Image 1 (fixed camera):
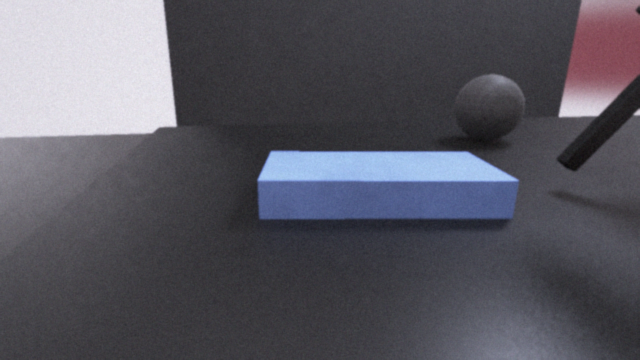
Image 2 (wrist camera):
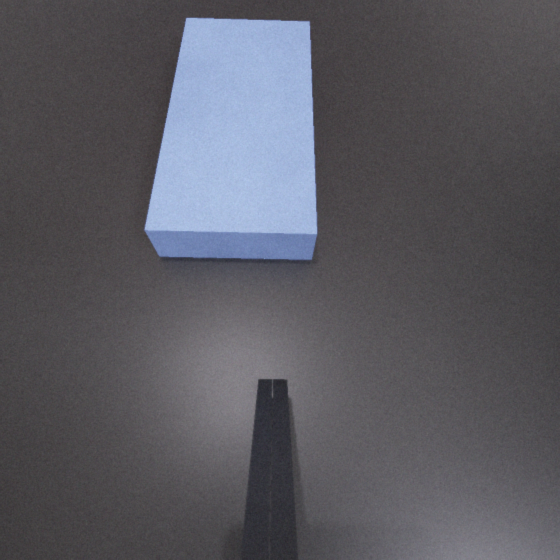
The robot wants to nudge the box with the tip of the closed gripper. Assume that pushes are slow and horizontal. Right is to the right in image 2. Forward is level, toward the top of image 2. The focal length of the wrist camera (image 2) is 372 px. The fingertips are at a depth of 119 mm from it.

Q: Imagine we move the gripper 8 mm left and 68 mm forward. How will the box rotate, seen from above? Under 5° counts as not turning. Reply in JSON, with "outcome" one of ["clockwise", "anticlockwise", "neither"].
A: {"outcome": "neither"}
